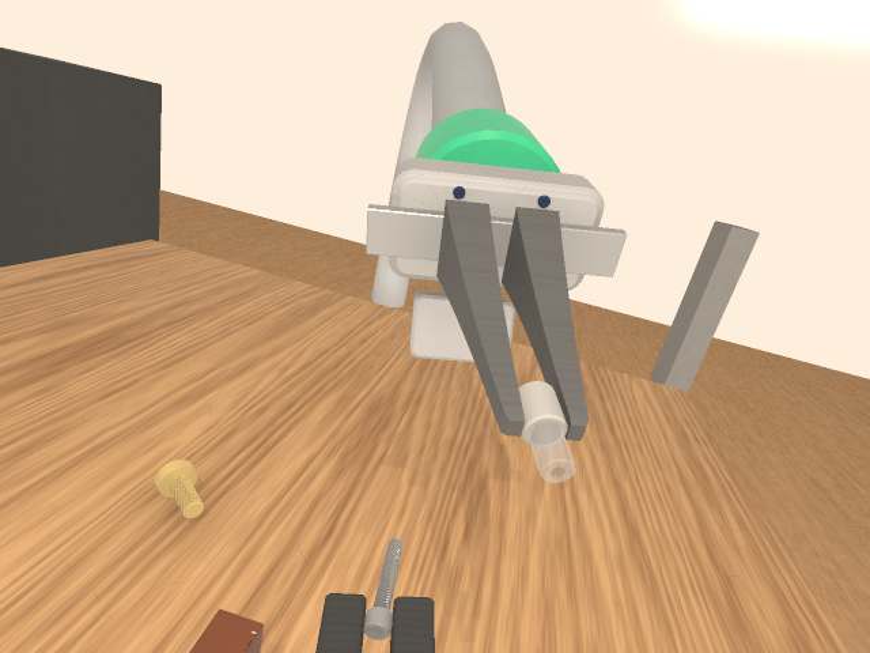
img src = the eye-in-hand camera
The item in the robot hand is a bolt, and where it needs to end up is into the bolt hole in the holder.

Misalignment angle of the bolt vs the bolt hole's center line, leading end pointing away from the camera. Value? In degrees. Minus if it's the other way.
8
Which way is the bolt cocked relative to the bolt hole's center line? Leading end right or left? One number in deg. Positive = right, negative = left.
8
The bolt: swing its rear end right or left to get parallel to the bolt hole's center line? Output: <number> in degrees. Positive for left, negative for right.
-8
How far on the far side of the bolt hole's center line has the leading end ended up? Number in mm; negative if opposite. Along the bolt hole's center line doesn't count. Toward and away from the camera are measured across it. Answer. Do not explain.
1.9
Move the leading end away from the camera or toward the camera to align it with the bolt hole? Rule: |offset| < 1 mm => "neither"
Toward
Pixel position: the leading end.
(395, 543)
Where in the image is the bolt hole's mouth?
(558, 472)
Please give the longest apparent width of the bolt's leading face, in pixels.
15
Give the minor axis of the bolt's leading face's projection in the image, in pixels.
10
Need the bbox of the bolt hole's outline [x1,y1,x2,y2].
[550, 467, 566, 477]
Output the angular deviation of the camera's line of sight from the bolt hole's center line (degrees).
52
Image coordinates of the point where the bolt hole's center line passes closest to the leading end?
(571, 514)
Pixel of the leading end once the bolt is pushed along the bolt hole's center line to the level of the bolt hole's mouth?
(397, 499)
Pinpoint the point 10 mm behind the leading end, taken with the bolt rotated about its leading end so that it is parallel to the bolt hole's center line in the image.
(394, 594)
